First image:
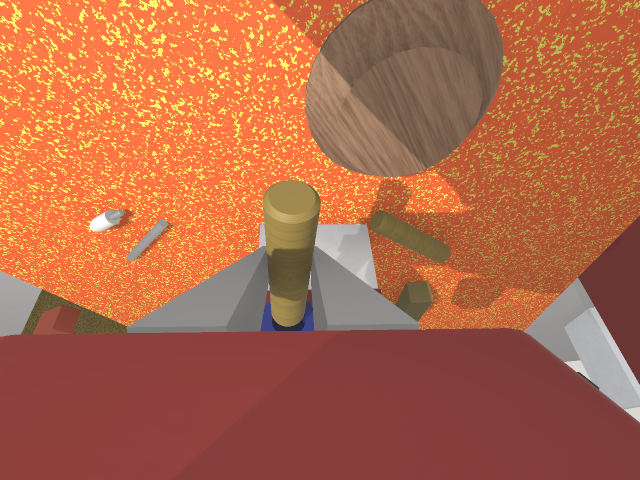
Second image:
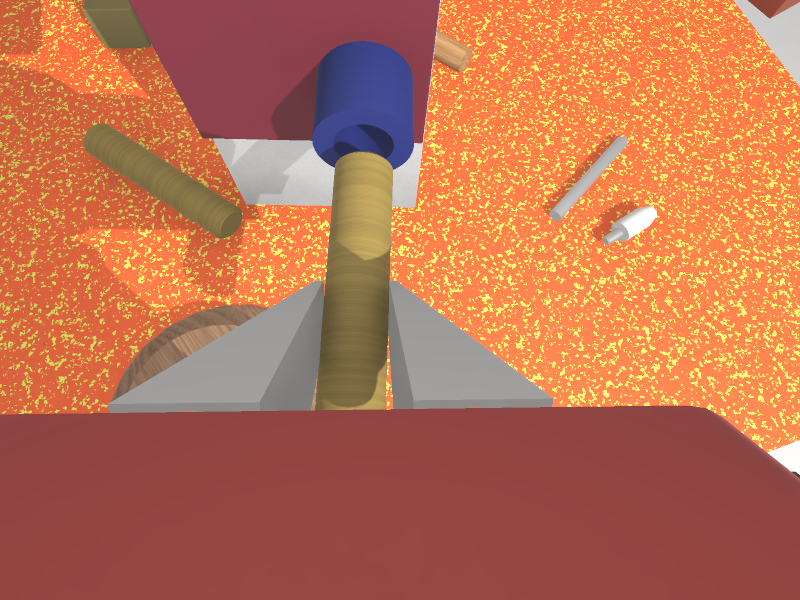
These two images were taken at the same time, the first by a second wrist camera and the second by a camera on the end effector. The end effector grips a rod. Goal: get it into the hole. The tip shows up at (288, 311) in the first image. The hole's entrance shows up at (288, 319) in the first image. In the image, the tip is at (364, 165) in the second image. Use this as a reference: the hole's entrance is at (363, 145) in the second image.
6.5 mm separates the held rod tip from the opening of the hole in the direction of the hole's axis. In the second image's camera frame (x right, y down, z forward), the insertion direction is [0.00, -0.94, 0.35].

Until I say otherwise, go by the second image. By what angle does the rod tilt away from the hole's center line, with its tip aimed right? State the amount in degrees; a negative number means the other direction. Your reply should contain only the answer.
1
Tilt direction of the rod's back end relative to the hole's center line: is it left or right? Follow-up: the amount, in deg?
1° left
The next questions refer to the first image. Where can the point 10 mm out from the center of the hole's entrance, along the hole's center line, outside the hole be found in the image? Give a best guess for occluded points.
(288, 313)
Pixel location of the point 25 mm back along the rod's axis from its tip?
(288, 293)
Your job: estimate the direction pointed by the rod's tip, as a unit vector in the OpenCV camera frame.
[-0.10, 0.54, 0.84]
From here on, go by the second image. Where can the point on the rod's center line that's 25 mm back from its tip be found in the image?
(360, 230)
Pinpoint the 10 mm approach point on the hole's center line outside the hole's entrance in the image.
(362, 170)
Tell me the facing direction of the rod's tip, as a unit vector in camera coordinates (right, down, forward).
[0.02, -0.94, 0.35]
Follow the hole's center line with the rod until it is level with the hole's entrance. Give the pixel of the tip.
(364, 149)
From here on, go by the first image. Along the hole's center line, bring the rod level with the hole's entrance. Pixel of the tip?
(288, 315)
